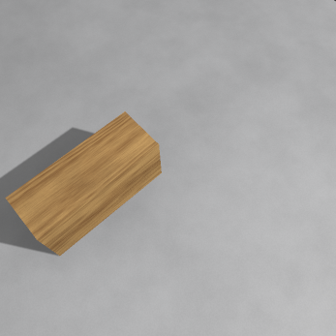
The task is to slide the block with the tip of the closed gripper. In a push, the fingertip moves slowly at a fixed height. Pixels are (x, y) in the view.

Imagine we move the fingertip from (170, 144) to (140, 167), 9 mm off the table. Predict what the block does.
It slides along with almost no turn.
